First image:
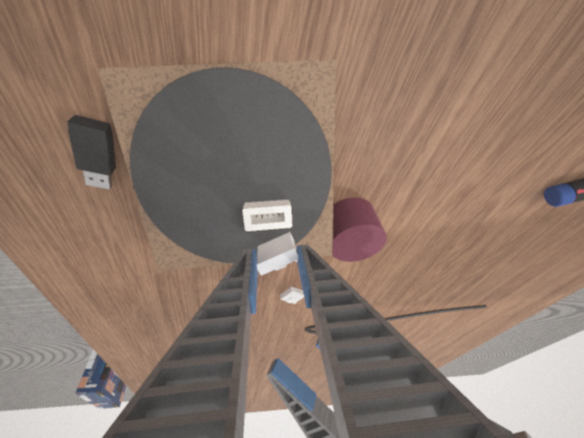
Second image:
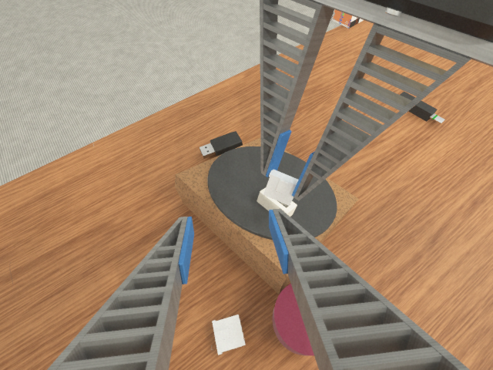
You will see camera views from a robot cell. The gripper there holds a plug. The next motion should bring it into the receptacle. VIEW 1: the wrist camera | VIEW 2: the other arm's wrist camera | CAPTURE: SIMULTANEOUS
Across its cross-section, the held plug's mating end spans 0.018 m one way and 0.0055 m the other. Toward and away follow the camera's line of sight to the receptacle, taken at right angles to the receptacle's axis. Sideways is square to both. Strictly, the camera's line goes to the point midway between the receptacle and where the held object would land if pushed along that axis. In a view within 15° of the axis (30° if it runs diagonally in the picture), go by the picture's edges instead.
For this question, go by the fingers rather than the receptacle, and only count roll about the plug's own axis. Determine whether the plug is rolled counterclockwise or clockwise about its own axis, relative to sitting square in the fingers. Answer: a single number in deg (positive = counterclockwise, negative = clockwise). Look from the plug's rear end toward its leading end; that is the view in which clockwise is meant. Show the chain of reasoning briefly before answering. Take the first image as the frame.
Across its leading end, its midline runs from (260, 250) to (291, 236)
Square in the fingers, that would run from (258, 244) to (293, 241)
So it's rolled about 21° counterclockwise
=> 21

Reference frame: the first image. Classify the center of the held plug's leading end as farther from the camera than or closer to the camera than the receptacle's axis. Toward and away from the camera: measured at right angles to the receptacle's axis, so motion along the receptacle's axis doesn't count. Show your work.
The first image: leading end at (276, 243), receptacle at (267, 218)
The second image: leading end at (277, 198), receptacle at (278, 198)
Let g be the gap along the axis, d the offset away from the first image's camera, and s the offset to the right in the first image
s ≈ 3.6 mm
In the first image it looks 12.8 mm out along the axis: 0.39 g + 0.92 d - 0.03 s = 12.8
In the second image it looks -0.1 mm out along the axis: 0.75 g - 0.61 d - 0.26 s = -0.1
Solving: g = 9.3 mm, d = 10.1 mm
=> farther

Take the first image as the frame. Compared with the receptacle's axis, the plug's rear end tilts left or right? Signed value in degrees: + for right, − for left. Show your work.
Leading end at (276, 243)
10 mm back along its center line: (276, 253)
If it were straight, that would be at (276, 253)
The difference has a component of 0.0 px right
At about 2.09 px/mm, that's 0.0 / 2.09 = 0.0 mm
Its rear end leans asin(0.0 / 10) = 0° that way
=> 0

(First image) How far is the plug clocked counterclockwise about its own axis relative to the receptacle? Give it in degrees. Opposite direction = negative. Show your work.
Across its leading end, its midline runs from (260, 250) to (291, 236)
Matched to the receptacle, that would run from (258, 244) to (293, 241)
So it's rolled about 21° counterclockwise
=> 21
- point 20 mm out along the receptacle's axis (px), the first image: (268, 235)
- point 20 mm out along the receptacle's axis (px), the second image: (287, 177)
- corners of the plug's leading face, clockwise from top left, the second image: (265, 190), (291, 200), (289, 206), (263, 195)
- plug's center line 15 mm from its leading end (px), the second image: (284, 180)
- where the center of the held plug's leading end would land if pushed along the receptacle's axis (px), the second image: (273, 207)
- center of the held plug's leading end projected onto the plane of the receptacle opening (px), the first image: (275, 235)

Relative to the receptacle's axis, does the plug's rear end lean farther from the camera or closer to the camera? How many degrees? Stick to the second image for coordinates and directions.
0°
